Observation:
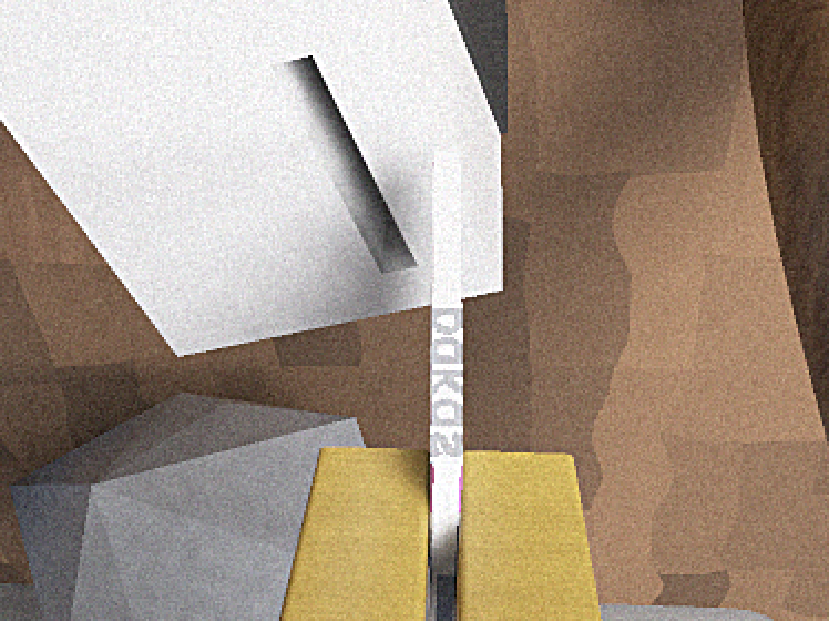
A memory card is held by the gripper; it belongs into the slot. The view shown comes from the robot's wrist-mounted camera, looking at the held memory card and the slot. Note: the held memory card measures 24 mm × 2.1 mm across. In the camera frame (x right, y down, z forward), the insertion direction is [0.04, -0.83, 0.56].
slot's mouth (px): [349, 173]
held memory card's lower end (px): [444, 259]
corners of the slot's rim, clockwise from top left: [270, 65], [312, 54], [418, 266], [381, 274]
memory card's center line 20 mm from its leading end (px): [443, 439]
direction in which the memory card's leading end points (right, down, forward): [0.02, -0.79, 0.61]
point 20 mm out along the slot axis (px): [335, 356]
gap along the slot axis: 4.9 mm
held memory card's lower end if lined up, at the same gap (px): [346, 215]
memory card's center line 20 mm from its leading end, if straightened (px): [439, 449]
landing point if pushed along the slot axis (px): [445, 217]
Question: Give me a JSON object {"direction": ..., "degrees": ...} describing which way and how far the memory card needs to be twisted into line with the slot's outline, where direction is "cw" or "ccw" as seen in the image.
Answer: {"direction": "ccw", "degrees": 19}
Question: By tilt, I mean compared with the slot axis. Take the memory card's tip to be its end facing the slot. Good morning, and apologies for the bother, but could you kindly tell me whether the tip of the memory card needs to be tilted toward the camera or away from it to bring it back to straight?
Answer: Toward
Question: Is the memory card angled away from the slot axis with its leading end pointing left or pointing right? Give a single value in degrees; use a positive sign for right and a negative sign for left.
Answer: -1
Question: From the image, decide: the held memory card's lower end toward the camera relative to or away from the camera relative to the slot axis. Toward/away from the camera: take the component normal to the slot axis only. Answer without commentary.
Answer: away
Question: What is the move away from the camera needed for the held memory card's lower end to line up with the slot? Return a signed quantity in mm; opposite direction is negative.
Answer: -4.7
